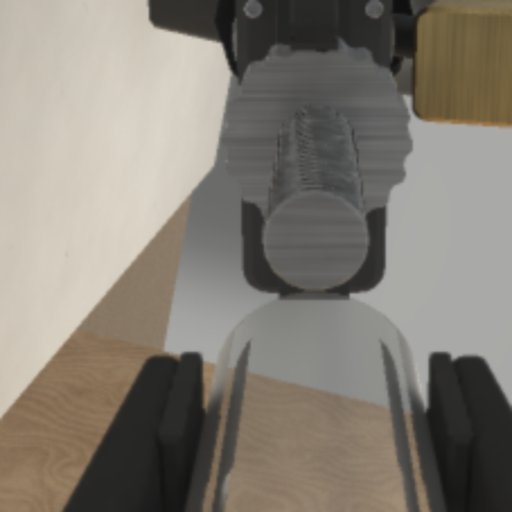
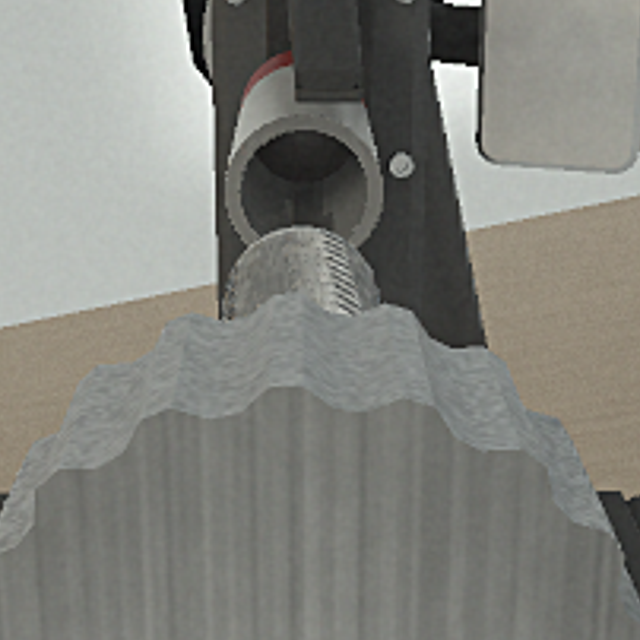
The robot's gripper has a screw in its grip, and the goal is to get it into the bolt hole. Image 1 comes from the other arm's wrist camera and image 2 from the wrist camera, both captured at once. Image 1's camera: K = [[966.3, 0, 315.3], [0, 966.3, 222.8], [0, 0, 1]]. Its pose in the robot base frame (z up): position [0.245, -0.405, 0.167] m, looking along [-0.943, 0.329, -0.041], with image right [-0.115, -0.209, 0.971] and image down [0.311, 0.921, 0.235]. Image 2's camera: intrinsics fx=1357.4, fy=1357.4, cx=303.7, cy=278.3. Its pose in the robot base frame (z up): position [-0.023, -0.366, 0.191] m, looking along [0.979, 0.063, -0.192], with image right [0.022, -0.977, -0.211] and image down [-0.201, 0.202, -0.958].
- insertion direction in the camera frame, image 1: [0.00, 0.34, -0.94]
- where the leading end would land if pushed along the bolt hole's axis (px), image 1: (315, 389)
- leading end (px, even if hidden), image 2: (301, 297)
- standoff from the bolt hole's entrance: 42.7 mm
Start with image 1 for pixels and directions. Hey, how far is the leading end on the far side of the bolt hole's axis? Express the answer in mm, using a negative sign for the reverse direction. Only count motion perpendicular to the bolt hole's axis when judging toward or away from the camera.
0.4
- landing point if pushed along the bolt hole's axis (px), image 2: (300, 192)
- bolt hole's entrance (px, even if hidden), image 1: (315, 385)
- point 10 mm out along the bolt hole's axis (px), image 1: (315, 341)
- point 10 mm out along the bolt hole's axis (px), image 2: (304, 212)
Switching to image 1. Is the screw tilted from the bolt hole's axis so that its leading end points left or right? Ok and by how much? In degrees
left, 0.3°
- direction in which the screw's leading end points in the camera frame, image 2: [0.00, -0.31, 0.95]
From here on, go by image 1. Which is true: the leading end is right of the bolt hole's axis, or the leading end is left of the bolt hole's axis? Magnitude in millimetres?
0.0 mm
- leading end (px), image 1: (315, 242)
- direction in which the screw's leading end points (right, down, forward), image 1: [0.00, 0.34, -0.94]
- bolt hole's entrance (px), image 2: (304, 192)
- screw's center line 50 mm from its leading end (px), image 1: (316, 150)
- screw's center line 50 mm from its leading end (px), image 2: (302, 532)
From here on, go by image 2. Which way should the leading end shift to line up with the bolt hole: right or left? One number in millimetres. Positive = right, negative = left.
0.4
